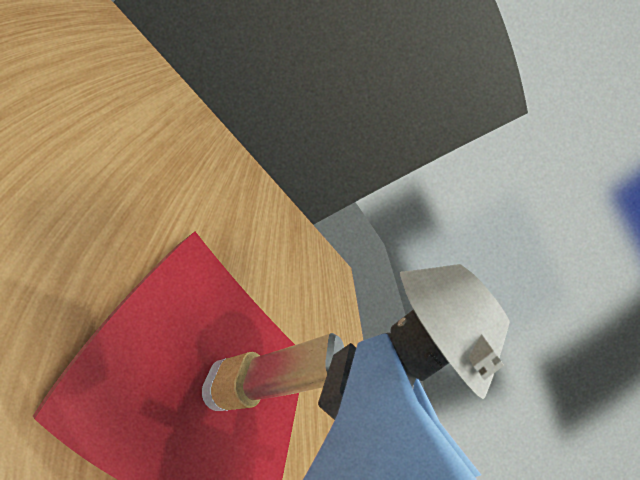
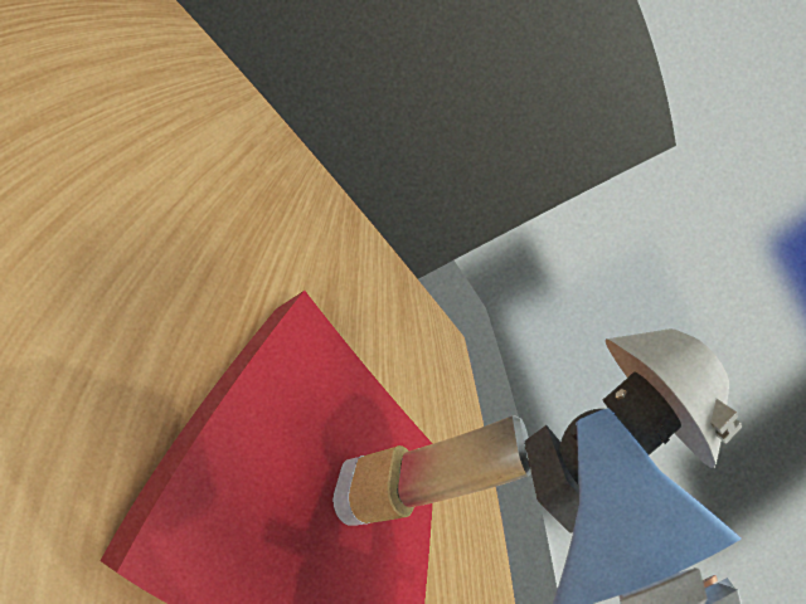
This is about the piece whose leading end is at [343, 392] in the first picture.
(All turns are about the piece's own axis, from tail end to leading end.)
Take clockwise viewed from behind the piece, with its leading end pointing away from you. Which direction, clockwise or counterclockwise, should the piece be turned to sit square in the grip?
Counterclockwise
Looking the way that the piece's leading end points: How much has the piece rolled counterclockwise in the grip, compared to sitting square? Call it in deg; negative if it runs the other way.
-32
